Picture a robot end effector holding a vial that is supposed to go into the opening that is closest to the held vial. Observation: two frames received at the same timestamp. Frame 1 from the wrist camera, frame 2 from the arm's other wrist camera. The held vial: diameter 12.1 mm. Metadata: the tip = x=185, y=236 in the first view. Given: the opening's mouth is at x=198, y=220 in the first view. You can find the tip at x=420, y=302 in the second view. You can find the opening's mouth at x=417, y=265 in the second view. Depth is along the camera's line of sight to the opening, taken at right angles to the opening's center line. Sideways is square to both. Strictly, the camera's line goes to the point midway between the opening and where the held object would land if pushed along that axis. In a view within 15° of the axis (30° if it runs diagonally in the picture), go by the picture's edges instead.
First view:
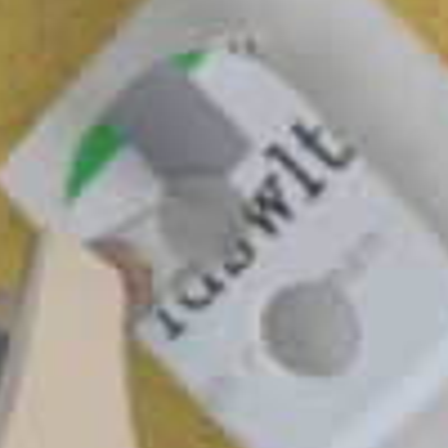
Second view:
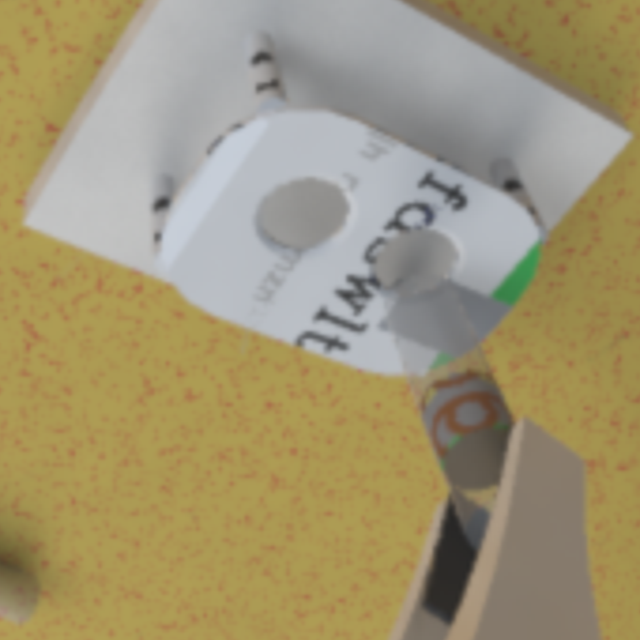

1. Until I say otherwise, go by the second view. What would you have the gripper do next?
Swing the vial's rear end 4° away from the viewer, pivoting on its tip. Shift the vial 1.5 mm to the right and 0.7 mm away from the viewer. Then guide it straight in.
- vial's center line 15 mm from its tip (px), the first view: x=141, y=265
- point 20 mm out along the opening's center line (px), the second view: x=446, y=348
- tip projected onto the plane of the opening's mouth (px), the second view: x=407, y=265
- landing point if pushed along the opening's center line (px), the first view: x=209, y=225
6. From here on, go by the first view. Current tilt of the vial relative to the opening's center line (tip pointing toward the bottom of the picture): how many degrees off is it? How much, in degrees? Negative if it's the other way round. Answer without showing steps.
-3
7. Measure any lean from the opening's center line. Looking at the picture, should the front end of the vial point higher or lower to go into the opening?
lower
